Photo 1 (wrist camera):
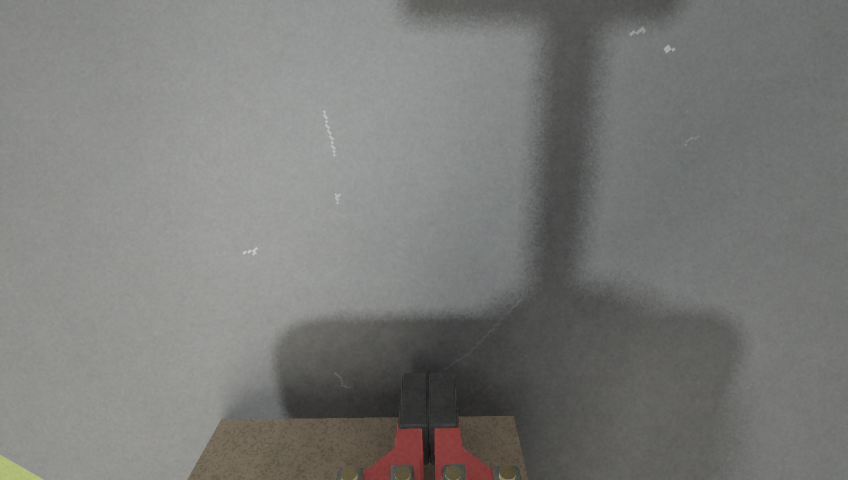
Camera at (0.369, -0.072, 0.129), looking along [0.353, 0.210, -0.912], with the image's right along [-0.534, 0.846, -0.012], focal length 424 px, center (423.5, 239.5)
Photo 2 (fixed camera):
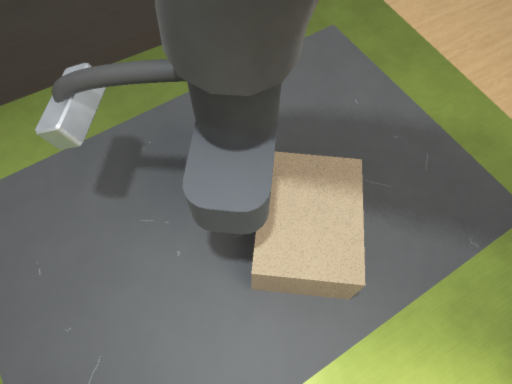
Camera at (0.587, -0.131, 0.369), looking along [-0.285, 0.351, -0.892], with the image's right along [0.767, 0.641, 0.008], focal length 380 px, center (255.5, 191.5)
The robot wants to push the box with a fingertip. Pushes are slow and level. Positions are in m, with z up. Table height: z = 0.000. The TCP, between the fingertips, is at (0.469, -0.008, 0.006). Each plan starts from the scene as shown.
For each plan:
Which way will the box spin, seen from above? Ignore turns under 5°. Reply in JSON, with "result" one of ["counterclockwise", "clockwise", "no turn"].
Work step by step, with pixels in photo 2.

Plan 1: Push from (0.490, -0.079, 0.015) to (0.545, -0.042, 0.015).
Center of mass: (306, 224)
Path: (210, 263) to (278, 271)
Looking along the push, its line passes 0.044 m right of the center of mass.
Pushing on the right turns it counterclockwise.
Answer: {"result": "counterclockwise"}

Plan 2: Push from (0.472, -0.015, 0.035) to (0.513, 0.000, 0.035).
Center of mass: (306, 224)
Path: (239, 197) to (282, 211)
Looking along the push, its line passes 0.003 m left of the center of mass.
That leaves almost no lever to turn it.
Answer: {"result": "no turn"}

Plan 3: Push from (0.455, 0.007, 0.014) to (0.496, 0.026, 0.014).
Center of mass: (306, 224)
Path: (241, 183) to (282, 192)
Looking along the push, its line passes 0.036 m left of the center of mass.
Pushing on the left turns it clockwise.
Answer: {"result": "clockwise"}
